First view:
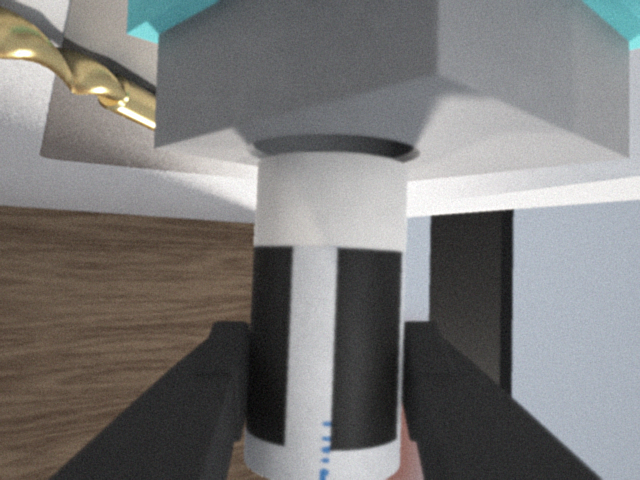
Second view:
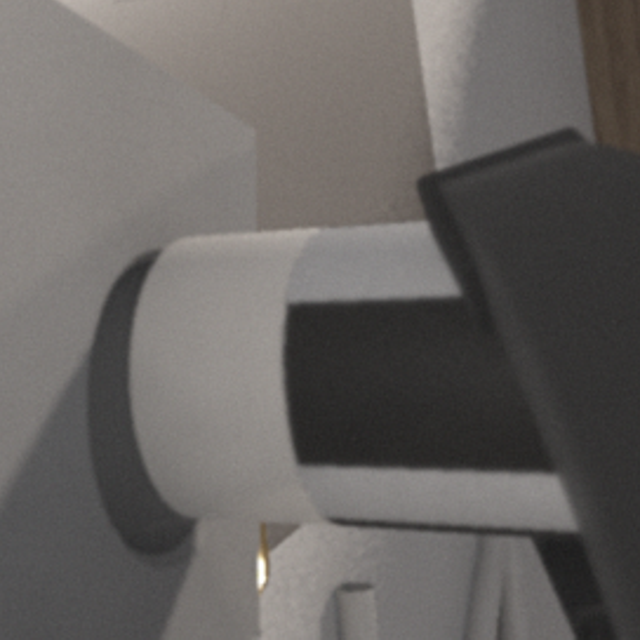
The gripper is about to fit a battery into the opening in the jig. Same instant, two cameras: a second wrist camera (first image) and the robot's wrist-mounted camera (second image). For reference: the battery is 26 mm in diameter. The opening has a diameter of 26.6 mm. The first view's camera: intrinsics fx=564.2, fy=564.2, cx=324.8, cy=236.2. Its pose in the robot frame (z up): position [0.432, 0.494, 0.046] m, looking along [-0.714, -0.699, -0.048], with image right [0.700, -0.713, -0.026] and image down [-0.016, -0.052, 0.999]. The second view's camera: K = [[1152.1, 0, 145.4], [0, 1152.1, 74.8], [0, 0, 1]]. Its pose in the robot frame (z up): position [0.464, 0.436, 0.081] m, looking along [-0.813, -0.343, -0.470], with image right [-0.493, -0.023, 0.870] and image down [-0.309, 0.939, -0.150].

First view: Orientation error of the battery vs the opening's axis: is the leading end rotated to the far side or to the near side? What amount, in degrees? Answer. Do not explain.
far side, 1 deg

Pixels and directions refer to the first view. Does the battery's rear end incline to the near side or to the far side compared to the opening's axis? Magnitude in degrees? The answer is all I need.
near side, 1 deg

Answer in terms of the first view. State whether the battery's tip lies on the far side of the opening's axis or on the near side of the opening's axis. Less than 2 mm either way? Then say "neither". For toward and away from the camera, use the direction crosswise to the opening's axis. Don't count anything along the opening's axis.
far side

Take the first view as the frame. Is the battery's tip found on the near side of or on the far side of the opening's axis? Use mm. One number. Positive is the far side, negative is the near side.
4

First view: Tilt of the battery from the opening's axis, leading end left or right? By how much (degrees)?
right, 1 deg

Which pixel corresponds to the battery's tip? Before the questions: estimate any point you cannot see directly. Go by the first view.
(332, 165)

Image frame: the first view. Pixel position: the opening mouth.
(333, 153)

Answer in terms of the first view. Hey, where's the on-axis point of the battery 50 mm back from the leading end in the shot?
(321, 460)

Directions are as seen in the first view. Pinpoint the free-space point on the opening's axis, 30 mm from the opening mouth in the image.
(328, 335)

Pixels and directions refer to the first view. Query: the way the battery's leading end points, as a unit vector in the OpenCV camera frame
[0.04, -1.00, 0.06]

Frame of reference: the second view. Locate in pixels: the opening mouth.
(168, 403)

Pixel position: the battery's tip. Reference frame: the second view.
(194, 373)

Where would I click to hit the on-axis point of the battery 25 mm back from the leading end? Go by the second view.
(453, 371)

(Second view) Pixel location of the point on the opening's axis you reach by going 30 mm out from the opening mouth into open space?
(490, 397)

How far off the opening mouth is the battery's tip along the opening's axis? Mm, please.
1 mm

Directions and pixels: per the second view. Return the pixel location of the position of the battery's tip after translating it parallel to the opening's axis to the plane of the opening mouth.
(183, 373)

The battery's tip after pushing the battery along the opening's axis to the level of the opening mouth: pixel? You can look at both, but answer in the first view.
(333, 158)
